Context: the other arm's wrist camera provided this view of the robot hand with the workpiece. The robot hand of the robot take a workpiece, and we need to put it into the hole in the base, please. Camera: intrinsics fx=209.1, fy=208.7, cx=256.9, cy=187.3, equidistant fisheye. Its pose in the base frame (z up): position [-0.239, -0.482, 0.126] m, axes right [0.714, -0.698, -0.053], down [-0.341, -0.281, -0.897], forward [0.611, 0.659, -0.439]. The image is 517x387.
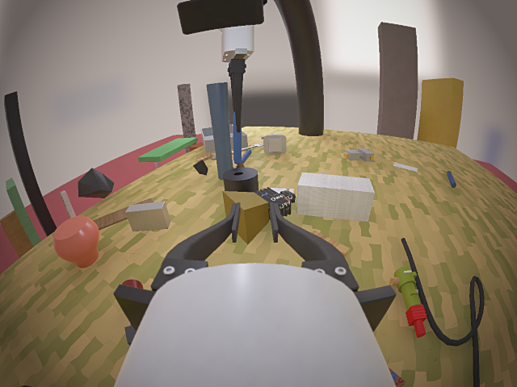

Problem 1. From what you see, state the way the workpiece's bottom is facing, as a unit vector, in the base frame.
[-0.05, 0.05, -1.00]
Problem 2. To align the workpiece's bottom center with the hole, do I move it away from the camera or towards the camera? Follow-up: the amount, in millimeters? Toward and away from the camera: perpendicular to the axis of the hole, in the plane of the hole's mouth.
Can't tell exactly from this view: somewhere between 38.0 mm towards and 24.0 mm towards. I'd look again from closer, or from another side.
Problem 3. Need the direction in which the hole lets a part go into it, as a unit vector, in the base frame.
[0.00, 0.00, -1.00]
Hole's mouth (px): [238, 173]
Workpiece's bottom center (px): [237, 163]
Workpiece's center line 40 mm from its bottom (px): [237, 134]
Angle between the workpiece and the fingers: 1 degree
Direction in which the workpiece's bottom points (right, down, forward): [-0.02, 0.90, 0.44]
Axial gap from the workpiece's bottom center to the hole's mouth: 0.3 mm
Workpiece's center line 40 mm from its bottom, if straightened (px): [235, 134]
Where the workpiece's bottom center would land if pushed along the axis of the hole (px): [237, 163]
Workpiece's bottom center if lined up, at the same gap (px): [238, 173]
